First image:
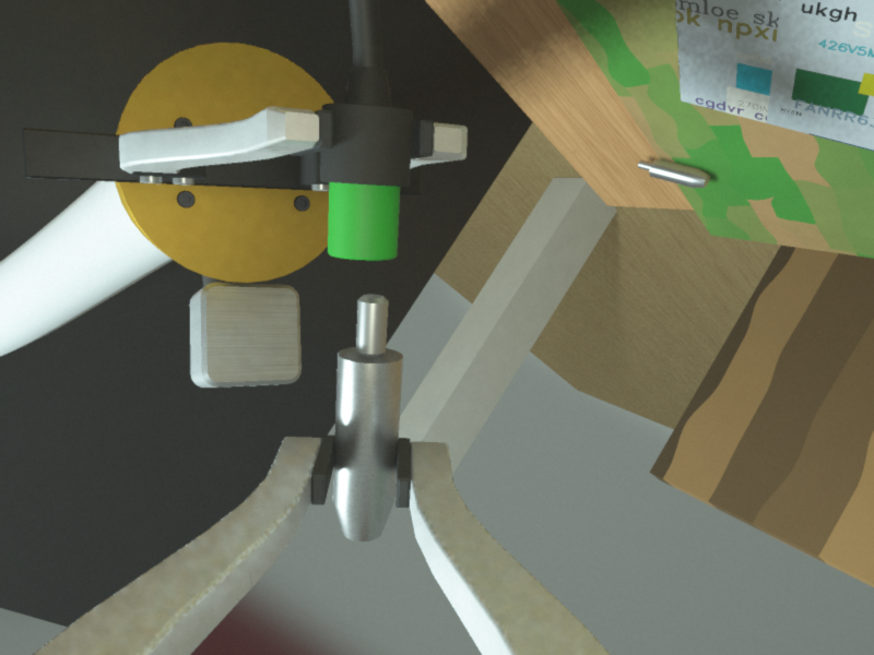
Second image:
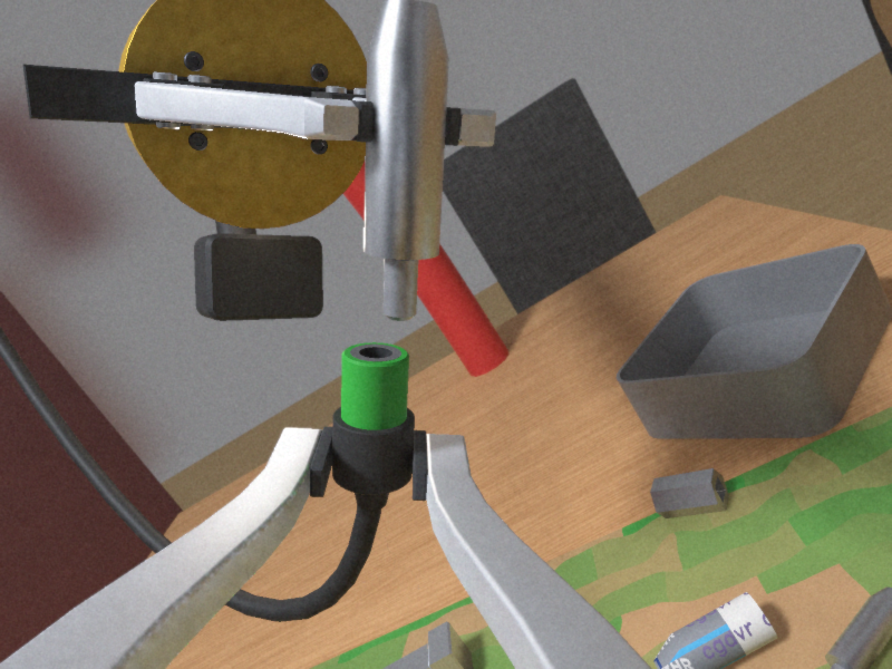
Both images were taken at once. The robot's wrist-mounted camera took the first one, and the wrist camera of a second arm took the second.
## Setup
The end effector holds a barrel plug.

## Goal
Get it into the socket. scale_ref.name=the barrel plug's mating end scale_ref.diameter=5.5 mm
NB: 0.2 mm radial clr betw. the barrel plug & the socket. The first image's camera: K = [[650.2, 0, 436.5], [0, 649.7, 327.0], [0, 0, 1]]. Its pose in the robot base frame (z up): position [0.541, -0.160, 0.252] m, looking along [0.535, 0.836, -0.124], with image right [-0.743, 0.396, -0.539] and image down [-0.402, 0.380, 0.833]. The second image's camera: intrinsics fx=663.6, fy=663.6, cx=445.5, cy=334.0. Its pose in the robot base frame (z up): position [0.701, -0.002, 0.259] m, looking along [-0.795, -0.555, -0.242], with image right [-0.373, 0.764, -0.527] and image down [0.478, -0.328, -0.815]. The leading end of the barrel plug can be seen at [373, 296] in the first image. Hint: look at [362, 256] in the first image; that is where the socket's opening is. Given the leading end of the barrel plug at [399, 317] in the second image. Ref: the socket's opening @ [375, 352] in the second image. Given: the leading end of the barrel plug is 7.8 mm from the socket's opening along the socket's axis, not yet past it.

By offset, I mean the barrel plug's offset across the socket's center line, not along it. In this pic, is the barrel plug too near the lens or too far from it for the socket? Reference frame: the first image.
Too far
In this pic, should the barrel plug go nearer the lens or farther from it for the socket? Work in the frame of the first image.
Nearer
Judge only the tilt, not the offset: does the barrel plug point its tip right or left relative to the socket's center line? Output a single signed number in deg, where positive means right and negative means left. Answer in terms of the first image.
0
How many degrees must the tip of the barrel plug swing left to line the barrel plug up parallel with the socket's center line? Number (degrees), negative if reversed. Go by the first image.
0
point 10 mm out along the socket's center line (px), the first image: [360, 313]
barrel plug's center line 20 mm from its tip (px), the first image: [368, 400]
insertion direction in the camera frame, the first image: [0.06, -0.97, -0.22]
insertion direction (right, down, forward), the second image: [-0.06, 0.95, 0.31]
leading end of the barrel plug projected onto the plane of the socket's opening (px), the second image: [397, 361]
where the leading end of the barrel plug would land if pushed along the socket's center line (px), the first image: [375, 253]
